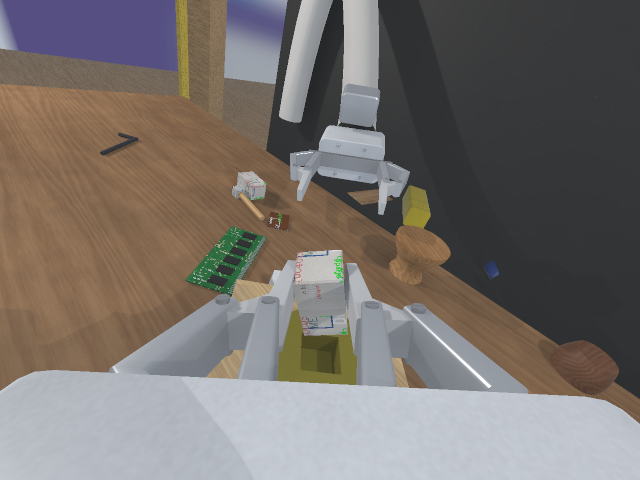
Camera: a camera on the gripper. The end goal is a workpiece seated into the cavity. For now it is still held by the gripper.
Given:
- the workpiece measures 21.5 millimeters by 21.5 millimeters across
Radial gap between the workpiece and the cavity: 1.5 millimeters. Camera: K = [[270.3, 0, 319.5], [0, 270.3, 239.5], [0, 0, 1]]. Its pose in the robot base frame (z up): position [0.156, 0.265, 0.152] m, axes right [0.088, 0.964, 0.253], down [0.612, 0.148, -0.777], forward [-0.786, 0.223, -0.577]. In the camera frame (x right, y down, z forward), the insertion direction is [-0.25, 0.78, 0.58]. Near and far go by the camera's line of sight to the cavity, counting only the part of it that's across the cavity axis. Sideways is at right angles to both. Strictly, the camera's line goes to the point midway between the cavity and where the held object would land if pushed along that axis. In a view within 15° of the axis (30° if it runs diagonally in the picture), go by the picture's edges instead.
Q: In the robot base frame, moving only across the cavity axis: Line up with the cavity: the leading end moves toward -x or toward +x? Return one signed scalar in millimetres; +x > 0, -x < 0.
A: -1.2
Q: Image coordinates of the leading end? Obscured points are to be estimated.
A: (326, 318)
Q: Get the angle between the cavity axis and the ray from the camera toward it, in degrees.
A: 34 degrees
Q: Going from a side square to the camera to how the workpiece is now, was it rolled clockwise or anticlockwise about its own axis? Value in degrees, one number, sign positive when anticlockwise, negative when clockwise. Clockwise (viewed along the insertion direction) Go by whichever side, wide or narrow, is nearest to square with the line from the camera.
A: -8
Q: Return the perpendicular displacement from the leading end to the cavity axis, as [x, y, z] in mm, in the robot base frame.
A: [-1.2, 6.3, 0.0]
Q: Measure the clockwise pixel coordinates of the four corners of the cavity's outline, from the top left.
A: (301, 332), (338, 337), (341, 374), (300, 369)
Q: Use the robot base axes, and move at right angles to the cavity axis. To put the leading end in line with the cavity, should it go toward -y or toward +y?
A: +y
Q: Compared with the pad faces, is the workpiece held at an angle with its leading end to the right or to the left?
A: right
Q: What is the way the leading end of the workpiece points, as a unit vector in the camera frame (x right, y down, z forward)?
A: [0.11, 0.81, 0.58]
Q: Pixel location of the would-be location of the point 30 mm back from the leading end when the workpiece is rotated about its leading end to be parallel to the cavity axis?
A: (343, 278)
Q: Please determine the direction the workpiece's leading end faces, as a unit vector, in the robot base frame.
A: [0.05, 0.35, -0.94]
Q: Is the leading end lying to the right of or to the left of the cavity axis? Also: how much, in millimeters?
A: left, 5.0 mm
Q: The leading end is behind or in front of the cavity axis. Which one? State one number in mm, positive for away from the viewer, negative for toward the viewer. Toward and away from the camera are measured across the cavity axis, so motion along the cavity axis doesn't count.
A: -4.0
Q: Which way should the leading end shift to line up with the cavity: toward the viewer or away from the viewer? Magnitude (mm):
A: away, 4.0 mm
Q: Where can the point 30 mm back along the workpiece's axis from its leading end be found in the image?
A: (320, 276)
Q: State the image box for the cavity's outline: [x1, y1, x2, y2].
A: [300, 332, 341, 374]
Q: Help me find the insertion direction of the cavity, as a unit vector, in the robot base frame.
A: [0.00, 0.00, -1.00]
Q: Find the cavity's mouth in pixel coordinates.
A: (320, 352)
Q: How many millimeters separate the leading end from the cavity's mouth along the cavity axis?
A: 35.1 mm
